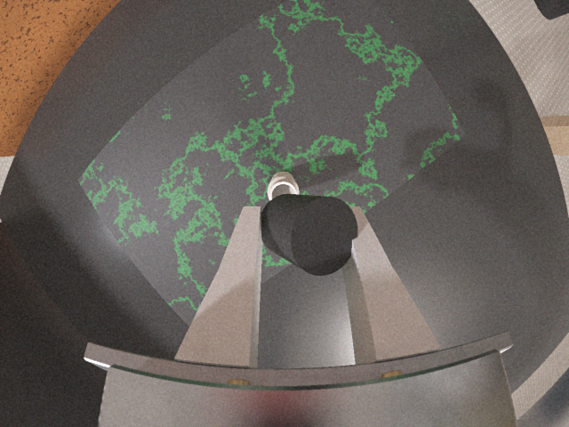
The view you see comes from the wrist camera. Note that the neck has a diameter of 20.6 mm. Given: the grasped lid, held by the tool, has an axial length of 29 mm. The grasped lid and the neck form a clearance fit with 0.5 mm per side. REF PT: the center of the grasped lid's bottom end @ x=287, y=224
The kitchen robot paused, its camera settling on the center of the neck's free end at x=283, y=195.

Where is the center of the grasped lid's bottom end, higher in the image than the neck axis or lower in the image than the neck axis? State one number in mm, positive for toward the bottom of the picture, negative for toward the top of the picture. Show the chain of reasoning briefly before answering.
Leading end at x=287, y=224, neck at x=283, y=195
Gap along the axis ≈ 83.8 mm
Pushed straight on, it lands at x=285, y=195
Its miss has a component of 0.5 px toward the top of the picture
Scale that way ≈ 1.38 px/mm
Offset = 0.5 / 1.38 = 0.4 mm
Answer: -0.4

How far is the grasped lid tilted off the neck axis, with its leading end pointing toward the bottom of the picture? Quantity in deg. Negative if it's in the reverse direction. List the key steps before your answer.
Leading end at x=287, y=224
20 mm back along its center line: x=312, y=232
If it were straight, that would be at x=288, y=239
The difference has a component of 5.4 px toward the top of the picture
At about 2.86 px/mm, that's 5.4 / 2.86 = 1.9 mm
Its back end leans asin(1.9 / 20) = 5° that way, so its leading end points toward the bottom of the picture
Answer: 5

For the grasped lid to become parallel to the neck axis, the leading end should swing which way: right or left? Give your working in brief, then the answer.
Leading end at x=287, y=224
20 mm back along its center line: x=312, y=232
If it were straight, that would be at x=288, y=239
The difference has a component of 24.3 px right
At about 2.99 px/mm, that's 24.3 / 2.99 = 8.1 mm
Its back end leans asin(8.1 / 20) = 24° that way, so its leading end points left
Answer: Right

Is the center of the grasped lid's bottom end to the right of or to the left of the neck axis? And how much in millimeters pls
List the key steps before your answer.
Leading end at x=287, y=224, neck at x=283, y=195
Gap along the axis ≈ 83.8 mm
Pushed straight on, it lands at x=285, y=195
Its miss has a component of 2.0 px right
Scale that way ≈ 1.39 px/mm
Offset = 2.0 / 1.39 = 1.4 mm
Answer: Right, 1.4 mm

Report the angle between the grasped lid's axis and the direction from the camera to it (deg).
27 degrees

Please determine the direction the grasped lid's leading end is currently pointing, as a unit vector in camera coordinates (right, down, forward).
[-0.41, -0.10, 0.90]
